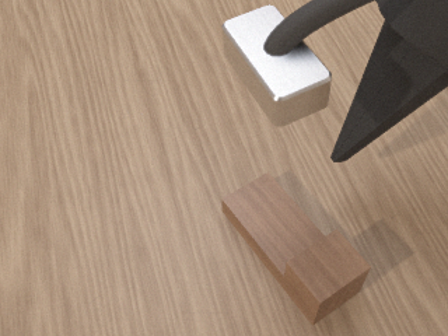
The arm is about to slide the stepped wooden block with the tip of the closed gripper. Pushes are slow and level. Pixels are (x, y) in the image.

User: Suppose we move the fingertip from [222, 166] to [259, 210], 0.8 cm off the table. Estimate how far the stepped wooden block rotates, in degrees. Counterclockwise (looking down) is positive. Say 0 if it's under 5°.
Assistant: 0
